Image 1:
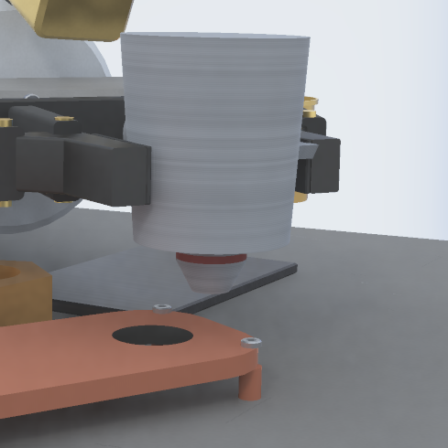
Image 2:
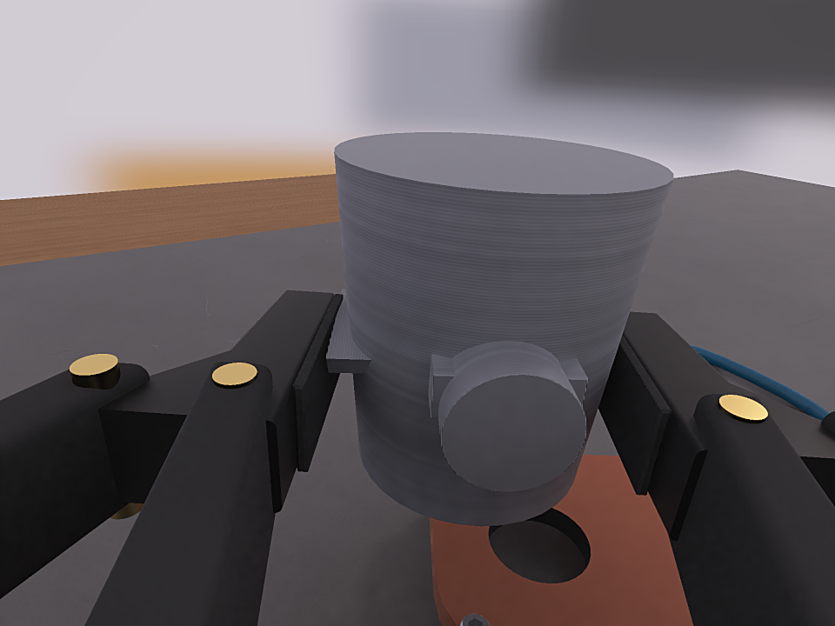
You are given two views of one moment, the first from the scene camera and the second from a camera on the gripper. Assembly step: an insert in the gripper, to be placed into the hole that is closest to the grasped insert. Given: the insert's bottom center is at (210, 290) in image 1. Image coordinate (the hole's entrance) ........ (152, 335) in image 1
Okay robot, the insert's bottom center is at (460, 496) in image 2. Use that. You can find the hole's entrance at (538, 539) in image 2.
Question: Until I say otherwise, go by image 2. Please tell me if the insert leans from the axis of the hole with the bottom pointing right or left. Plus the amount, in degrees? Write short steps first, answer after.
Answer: Bottom at (460, 496)
50 mm back along its center line: (492, 216)
If it were straight, that would be at (491, 216)
The difference has a component of 1.1 px right
At about 7.36 px/mm, that's 1.1 / 7.36 = 0.1 mm
Its top leans asin(0.1 / 50) = 0° that way
Answer: 0°

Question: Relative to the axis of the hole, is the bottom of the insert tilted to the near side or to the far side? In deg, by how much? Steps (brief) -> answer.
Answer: If it were straight, the insert would be seen about 47° from end-on
It's seen about 47° from end-on
Its top leans 47 - 47 = 0°
Answer: 0°

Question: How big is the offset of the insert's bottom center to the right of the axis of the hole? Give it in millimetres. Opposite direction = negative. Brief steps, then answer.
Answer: Bottom at (460, 496), hole at (538, 539)
Gap along the axis ≈ 8.9 mm
Pushed straight in, it lands at (456, 534)
Its miss has a component of 82.3 px left
Scale that way ≈ 5.65 px/mm
Offset = 82.3 / 5.65 = 14.6 mm
Answer: -14.6
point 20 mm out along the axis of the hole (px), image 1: (154, 247)
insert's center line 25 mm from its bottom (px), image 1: (212, 182)
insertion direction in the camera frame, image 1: [-0.03, 0.99, 0.15]
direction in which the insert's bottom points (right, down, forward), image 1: [-0.02, 0.99, 0.15]
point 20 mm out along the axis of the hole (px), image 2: (556, 451)
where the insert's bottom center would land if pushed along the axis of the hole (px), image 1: (209, 327)

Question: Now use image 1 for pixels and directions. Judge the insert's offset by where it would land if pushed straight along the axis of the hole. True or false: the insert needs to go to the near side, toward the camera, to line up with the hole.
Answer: True

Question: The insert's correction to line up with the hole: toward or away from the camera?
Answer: Toward
